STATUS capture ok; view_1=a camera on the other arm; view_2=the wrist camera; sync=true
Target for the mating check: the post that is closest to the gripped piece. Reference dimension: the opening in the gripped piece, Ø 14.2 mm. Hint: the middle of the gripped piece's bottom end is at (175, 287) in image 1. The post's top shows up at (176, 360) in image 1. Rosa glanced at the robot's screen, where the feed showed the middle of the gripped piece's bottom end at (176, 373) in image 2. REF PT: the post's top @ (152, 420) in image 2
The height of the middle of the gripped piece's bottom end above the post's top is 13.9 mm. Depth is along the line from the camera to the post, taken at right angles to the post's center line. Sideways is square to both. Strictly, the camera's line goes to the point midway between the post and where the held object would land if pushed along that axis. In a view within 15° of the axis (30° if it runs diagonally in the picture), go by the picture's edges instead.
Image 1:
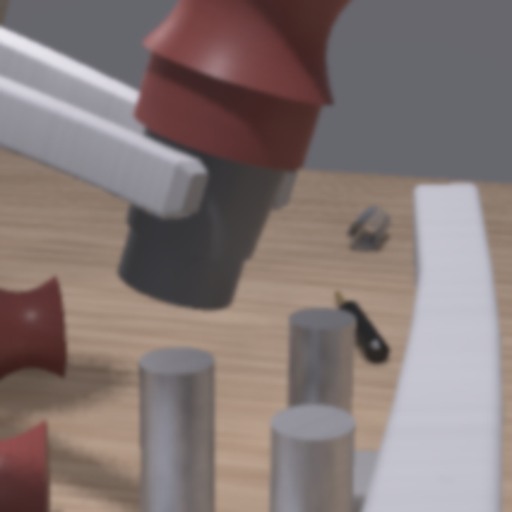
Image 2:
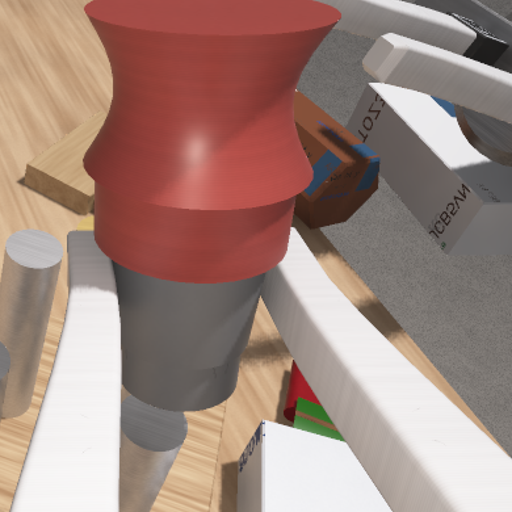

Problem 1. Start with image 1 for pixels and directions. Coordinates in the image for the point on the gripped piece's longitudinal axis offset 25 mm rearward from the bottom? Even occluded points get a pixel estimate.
(215, 153)

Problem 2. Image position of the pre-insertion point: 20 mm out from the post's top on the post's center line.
(176, 252)

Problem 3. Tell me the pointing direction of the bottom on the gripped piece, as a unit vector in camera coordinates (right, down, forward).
[-0.32, 0.93, 0.20]

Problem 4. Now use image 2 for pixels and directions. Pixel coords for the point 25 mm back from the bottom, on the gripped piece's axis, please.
(187, 247)

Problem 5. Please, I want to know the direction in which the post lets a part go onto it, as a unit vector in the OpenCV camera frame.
[-0.16, 0.73, 0.67]

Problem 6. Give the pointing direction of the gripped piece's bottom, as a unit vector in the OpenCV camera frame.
[0.01, 0.87, 0.49]

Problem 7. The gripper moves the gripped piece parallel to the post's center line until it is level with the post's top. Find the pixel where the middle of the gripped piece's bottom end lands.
(157, 419)

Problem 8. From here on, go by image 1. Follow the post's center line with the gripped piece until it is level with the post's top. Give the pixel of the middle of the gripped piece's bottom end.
(175, 362)

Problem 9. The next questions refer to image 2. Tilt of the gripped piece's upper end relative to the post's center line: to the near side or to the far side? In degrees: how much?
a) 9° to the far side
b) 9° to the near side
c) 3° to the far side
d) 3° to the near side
a

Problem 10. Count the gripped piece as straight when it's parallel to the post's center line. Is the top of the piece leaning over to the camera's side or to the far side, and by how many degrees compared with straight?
To the far side, 9 degrees.

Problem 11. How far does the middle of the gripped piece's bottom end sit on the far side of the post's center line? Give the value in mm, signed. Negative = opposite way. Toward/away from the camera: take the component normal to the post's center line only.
0.7

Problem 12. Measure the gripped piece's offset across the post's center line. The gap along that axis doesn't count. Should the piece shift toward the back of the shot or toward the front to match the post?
Toward the front

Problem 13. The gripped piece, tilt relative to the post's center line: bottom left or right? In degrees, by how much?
Right, 14°

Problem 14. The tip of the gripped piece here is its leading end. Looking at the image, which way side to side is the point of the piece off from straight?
Right

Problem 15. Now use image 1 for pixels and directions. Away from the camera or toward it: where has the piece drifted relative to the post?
Toward it
